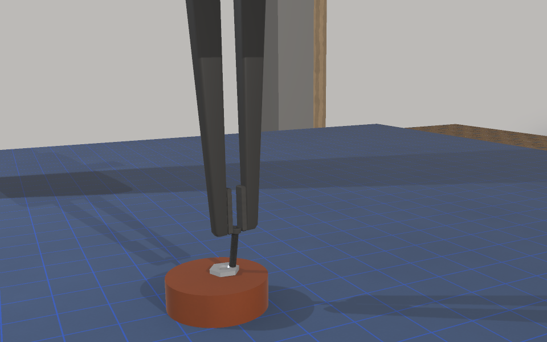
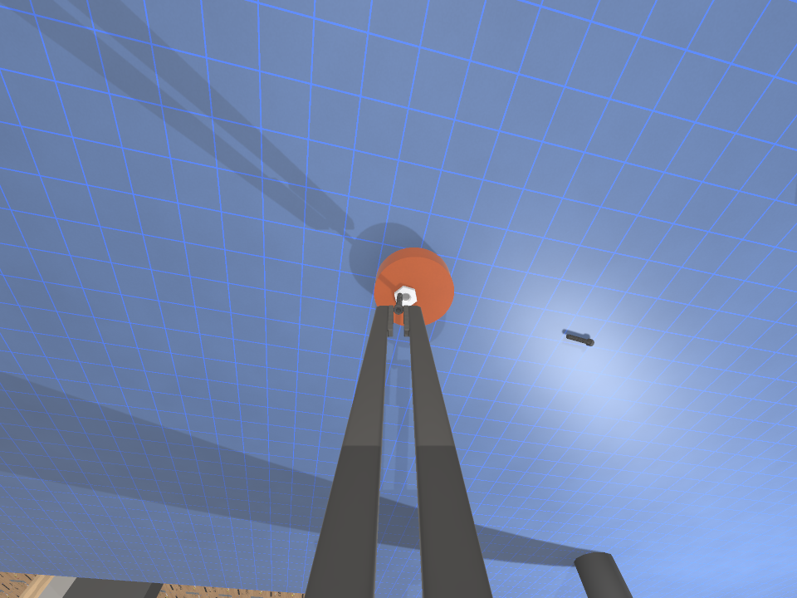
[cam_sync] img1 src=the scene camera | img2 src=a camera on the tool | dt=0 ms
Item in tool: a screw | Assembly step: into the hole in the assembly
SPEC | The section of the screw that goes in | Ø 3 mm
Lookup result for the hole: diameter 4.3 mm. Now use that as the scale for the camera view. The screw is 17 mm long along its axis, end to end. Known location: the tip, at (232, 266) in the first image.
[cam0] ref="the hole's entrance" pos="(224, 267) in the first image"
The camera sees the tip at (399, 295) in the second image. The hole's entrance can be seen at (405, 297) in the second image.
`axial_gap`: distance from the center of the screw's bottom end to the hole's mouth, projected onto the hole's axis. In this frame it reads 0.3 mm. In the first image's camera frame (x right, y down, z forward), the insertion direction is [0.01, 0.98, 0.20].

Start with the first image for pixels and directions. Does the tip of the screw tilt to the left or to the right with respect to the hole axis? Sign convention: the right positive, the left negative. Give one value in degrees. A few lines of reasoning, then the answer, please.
Tip at (232, 266)
10 mm back along its center line: (234, 243)
If it were straight, that would be at (231, 242)
The difference has a component of 2.3 px to the right
At about 2.45 px/mm, that's 2.3 / 2.45 = 0.9 mm
Its back end leans asin(0.9 / 10) = 5° that way, so its tip points to the left
So: -5
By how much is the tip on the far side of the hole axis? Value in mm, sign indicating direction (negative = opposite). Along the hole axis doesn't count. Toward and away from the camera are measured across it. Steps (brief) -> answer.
The first image: tip at (232, 266), hole at (224, 267)
The second image: tip at (399, 295), hole at (405, 297)
Let g be the gap along the axis, d the offset away from the first image's camera, and s the offset to the right in the first image
s ≈ 3.4 mm
In the first image it looks 0.4 mm out along the axis: 0.94 g + 0.35 d = 0.4
In the second image it looks -2.9 mm across the axis (right is positive): -0.59 d - 0.81 s = -2.9
Solving: g = 0.3 mm, d = 0.2 mm
So: 0.2
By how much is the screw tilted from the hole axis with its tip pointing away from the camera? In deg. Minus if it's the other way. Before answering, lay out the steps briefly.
If it were straight, the screw would be seen about 69° from end-on
It's seen about 66° from end-on
Its back end leans 69 - 66 = 3° nearer to the camera, so its tip points further from the camera
So: 3
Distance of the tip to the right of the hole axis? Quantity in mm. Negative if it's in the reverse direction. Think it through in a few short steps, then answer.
Tip at (232, 266), hole at (224, 267)
Gap along the axis ≈ 0.3 mm
Pushed straight in, it lands at (232, 266)
Its miss has a component of 8.2 px to the right
Scale that way ≈ 2.43 px/mm
Offset = 8.2 / 2.43 = 3.4 mm
So: 3.4
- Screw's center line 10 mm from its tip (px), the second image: (399, 303)
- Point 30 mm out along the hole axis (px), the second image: (407, 332)
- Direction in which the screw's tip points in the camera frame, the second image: [0.05, -0.42, 0.91]
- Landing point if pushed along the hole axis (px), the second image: (399, 295)
